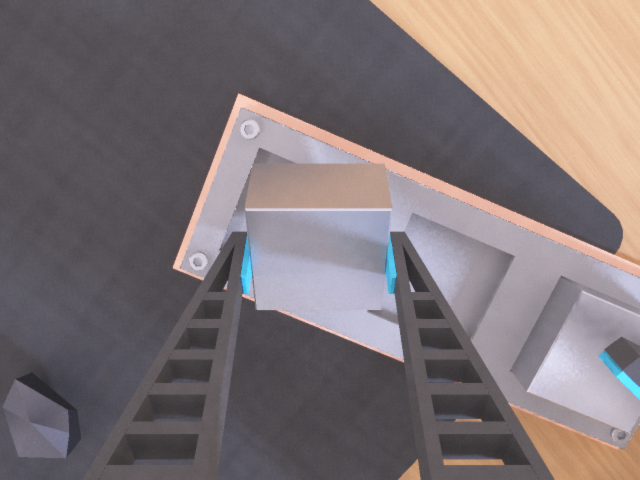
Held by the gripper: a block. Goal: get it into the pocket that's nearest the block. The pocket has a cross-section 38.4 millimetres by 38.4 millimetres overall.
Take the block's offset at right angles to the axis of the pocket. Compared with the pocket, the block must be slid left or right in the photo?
Left
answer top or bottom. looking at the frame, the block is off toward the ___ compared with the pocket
top
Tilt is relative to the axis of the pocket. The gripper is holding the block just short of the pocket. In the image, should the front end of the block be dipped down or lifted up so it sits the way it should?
down
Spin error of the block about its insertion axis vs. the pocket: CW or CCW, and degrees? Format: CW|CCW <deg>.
CCW 22
